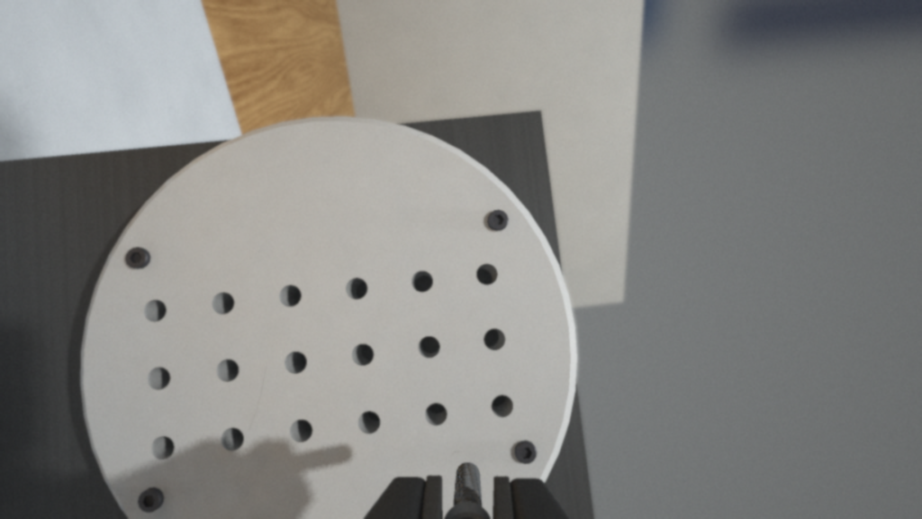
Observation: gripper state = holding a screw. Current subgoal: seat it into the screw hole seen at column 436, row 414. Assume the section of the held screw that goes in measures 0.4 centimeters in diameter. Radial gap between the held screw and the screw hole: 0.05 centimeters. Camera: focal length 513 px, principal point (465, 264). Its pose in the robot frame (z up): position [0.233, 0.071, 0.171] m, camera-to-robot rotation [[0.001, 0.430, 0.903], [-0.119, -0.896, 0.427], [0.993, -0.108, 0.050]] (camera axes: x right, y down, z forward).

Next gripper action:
Tilt the screw's back end 3 deg to the right, pivoting on its tip. Shift the screw 5.7 mm to the left and 3.6 mm toward the top of the picture. Then push it straight in.
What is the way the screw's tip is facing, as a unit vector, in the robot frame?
[0.94, 0.35, 0.05]
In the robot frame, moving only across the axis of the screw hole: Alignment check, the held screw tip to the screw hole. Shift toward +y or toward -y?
+y
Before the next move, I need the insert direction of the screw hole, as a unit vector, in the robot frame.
[0.94, 0.34, 0.00]
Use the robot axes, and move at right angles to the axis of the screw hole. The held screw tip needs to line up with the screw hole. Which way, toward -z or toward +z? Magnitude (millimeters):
-z, 5.3 mm
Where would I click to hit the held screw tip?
(467, 474)
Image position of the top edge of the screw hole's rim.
(436, 402)
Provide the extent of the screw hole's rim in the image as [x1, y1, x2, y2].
[425, 402, 447, 425]
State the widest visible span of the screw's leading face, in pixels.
25 px
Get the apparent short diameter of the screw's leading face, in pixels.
24 px
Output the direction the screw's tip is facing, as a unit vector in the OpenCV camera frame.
[0.01, 0.08, 1.00]
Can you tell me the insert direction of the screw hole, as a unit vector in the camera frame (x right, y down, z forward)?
[-0.04, 0.10, 0.99]
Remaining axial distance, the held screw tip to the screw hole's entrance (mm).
Hard to tell when looking along the axis: about 26 to 39 mm. A side view would help.
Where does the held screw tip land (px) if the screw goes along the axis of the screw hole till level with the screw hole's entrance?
(461, 430)
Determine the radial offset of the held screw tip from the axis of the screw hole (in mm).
6.7 mm
